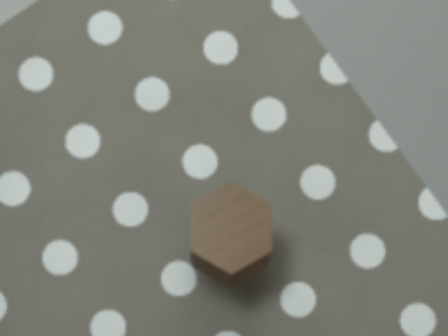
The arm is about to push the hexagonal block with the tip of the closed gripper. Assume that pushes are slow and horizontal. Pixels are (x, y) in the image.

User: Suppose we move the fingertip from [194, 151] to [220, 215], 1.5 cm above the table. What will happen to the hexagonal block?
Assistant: It slides along with almost no turn.
